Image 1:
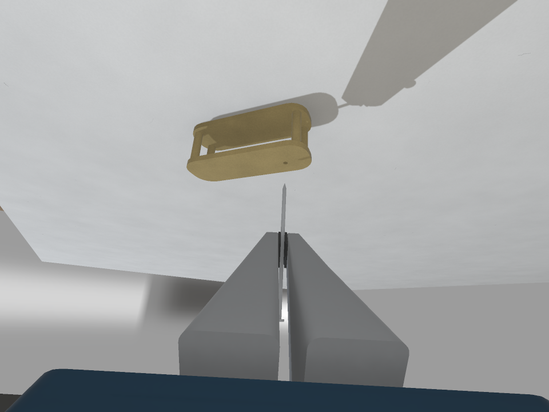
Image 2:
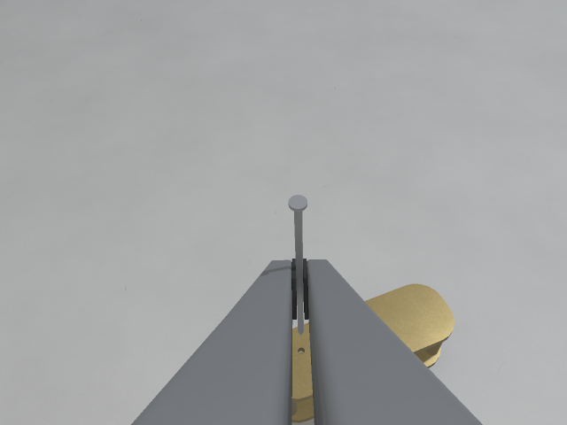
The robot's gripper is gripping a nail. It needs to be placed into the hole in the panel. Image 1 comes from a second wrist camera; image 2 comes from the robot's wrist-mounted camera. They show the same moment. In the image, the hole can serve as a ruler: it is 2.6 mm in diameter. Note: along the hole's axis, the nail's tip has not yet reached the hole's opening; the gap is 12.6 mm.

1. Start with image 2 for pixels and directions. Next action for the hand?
It's lined up and straight, so slide it straight in.
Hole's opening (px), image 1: (285, 163)
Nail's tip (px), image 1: (284, 183)
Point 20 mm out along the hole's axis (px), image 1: (284, 196)
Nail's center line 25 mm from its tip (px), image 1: (282, 228)
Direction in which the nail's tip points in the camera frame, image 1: [0.05, -0.93, 0.37]
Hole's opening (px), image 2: (301, 350)
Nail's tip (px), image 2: (300, 335)
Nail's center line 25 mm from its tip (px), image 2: (300, 297)
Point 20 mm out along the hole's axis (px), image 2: (300, 325)
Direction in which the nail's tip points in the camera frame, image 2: [0.03, 0.65, 0.76]
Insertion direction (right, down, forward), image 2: [0.03, 0.65, 0.76]
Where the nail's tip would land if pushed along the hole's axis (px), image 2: (301, 350)
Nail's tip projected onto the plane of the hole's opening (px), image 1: (285, 163)
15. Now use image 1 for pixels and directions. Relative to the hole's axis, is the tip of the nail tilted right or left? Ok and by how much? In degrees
0 degrees
